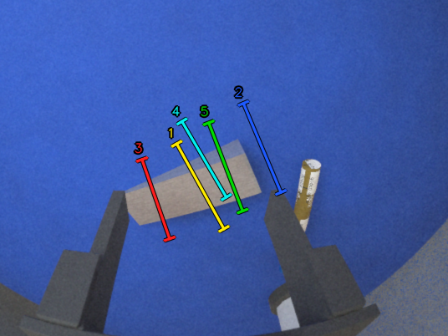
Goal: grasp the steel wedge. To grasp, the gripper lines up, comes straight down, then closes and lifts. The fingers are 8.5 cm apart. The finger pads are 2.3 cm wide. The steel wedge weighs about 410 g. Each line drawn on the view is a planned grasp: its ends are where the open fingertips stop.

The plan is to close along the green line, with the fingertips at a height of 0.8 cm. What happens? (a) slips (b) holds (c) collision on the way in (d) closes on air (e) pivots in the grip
b
